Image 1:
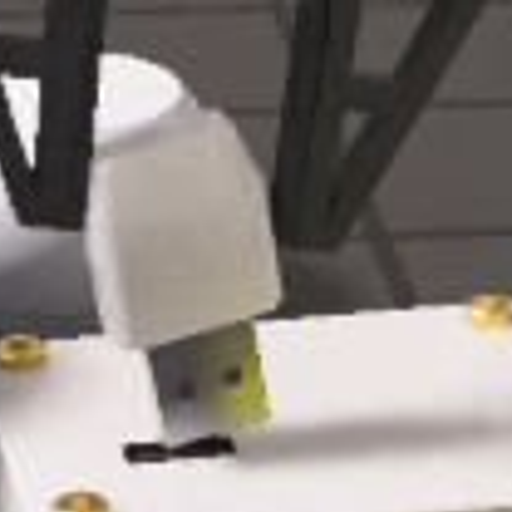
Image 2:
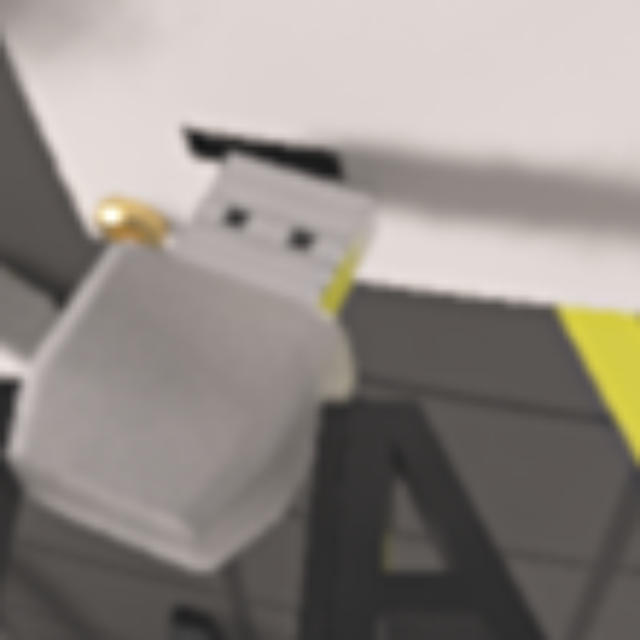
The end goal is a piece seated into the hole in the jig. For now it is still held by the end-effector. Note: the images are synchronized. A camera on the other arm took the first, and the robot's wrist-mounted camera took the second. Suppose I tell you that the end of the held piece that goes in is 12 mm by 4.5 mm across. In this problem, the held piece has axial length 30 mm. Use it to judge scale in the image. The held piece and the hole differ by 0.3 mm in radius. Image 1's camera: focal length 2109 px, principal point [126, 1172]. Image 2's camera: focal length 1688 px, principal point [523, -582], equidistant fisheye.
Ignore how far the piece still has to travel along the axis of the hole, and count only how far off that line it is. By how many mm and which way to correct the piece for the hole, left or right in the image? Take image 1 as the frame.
3.9 mm left
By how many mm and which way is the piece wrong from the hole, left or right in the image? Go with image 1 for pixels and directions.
3.9 mm right
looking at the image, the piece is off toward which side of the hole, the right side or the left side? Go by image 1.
the right side
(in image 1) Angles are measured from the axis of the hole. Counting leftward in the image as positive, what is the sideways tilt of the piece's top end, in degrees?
12°
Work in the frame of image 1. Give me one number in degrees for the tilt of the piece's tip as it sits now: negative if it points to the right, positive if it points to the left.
-12°
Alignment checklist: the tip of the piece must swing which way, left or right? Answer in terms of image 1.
left
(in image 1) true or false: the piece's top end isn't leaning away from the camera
false
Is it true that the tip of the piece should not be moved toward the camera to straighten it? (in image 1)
Yes
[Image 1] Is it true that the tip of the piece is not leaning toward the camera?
No
